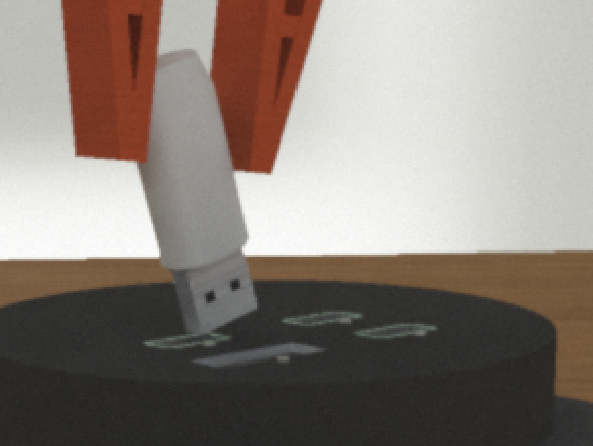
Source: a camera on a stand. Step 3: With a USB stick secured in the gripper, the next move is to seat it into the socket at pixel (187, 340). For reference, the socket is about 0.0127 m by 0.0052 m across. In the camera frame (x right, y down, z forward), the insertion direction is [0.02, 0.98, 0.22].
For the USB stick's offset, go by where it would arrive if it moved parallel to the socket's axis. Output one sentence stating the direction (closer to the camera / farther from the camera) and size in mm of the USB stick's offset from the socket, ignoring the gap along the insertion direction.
The USB stick is 3.7 mm farther from the camera.
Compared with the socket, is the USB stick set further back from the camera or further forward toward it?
Further back
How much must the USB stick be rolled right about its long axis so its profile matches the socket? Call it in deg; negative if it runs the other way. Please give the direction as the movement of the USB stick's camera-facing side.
7
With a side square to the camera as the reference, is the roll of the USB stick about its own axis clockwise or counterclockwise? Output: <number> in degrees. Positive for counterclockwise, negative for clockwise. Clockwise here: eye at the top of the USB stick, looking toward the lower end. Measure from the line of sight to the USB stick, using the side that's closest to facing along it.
32
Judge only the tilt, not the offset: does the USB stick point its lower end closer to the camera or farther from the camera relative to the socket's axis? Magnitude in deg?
farther, 11 deg
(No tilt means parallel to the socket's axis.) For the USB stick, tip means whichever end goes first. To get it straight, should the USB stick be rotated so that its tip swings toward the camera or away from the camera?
Toward the camera
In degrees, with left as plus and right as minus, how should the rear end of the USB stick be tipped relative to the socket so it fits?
-13°
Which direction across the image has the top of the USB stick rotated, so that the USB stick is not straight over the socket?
Left
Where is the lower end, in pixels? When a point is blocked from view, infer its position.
(222, 320)
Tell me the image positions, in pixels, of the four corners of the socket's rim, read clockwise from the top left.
(148, 343), (205, 334), (226, 338), (168, 347)
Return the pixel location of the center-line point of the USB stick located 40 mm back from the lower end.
(166, 92)
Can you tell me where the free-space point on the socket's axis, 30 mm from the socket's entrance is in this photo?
(186, 159)
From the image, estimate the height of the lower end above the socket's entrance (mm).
2.8 mm
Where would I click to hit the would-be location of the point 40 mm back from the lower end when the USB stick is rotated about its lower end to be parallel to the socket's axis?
(222, 77)
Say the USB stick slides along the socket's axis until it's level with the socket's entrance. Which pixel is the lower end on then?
(222, 336)
